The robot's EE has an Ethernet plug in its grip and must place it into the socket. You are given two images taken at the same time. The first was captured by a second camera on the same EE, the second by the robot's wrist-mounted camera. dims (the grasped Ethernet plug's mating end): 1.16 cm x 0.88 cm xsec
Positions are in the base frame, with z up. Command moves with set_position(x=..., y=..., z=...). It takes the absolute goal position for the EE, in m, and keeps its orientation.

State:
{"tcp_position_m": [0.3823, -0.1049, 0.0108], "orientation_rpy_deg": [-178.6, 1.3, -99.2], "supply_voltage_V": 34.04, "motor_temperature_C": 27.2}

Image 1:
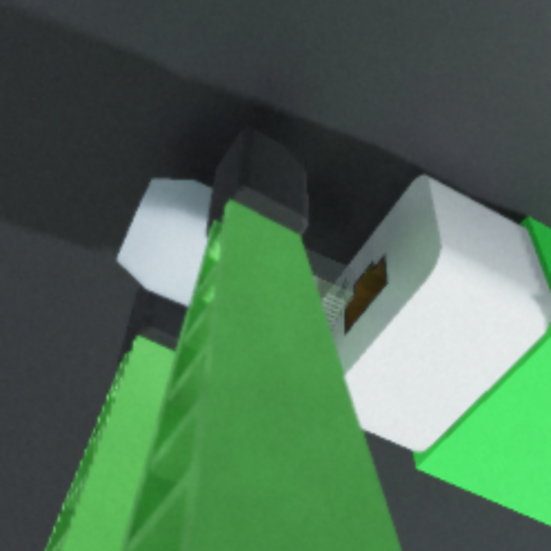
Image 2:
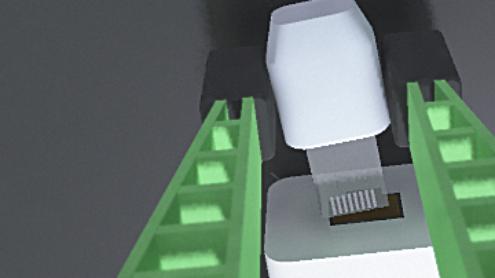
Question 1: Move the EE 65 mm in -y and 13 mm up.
set_position(x=0.3823, y=-0.1699, z=0.0238)
